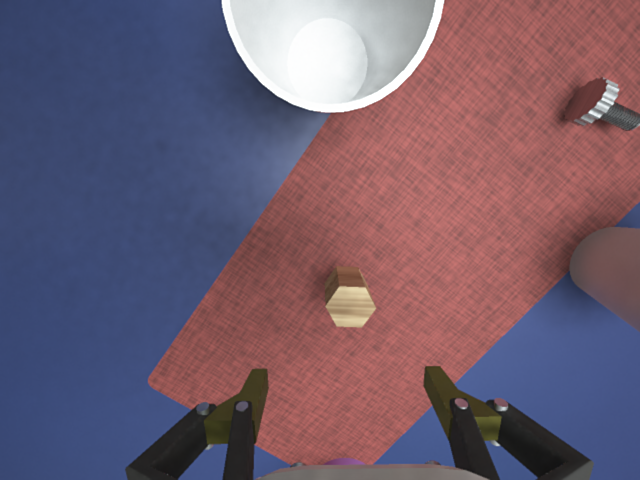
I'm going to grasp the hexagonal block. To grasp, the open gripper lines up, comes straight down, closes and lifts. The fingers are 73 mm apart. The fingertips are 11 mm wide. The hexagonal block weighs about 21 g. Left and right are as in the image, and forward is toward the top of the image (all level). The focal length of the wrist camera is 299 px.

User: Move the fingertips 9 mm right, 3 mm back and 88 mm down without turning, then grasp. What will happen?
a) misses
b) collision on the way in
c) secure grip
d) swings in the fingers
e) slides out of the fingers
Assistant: c

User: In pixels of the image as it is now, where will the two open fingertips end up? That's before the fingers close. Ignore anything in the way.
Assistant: (300, 299) and (397, 297)

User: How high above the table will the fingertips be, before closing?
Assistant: 28 mm

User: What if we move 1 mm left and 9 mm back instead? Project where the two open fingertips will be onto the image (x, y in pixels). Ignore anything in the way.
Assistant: (266, 393) and (420, 391)

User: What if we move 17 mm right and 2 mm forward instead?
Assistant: (304, 375) and (461, 373)

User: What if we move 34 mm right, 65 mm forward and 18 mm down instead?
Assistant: (340, 236) and (496, 233)

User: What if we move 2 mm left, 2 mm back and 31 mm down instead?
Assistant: (273, 343) and (401, 341)
